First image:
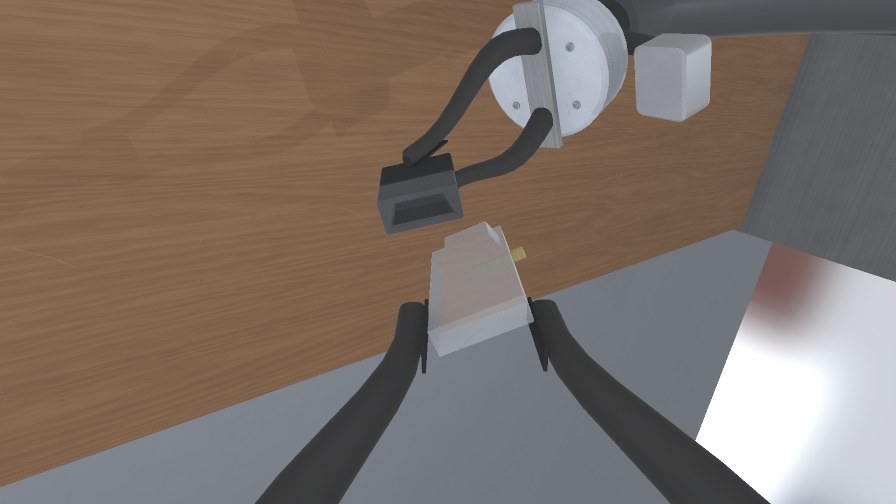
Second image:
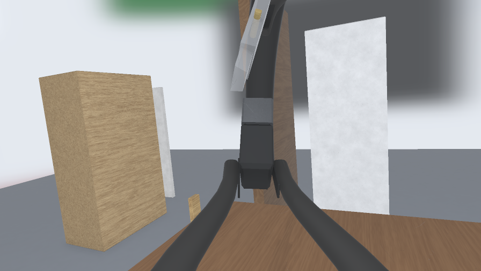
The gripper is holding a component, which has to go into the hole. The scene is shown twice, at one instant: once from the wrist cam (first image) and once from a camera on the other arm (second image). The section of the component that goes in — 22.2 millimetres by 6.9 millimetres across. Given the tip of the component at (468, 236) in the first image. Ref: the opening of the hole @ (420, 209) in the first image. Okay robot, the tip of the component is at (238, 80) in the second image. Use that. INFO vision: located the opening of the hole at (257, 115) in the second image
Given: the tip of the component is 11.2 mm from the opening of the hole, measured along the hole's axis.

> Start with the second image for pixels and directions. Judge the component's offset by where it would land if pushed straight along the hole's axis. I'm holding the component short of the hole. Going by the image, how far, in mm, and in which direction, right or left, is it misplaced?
11.3 mm, left
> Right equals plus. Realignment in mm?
11.3 mm
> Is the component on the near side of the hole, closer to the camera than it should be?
Yes
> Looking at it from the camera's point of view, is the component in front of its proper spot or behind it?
front
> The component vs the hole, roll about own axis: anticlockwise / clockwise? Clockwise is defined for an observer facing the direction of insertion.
anticlockwise
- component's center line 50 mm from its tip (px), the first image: (475, 289)
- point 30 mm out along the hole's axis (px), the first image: (422, 246)
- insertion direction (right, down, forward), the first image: [-0.06, -0.50, 0.86]
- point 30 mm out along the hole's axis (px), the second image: (258, 75)
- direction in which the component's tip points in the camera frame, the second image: [-0.24, 0.84, -0.49]
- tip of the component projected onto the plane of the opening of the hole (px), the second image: (237, 97)
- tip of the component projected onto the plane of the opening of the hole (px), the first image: (465, 223)
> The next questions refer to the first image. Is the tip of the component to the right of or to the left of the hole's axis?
right
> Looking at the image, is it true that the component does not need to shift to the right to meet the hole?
Yes
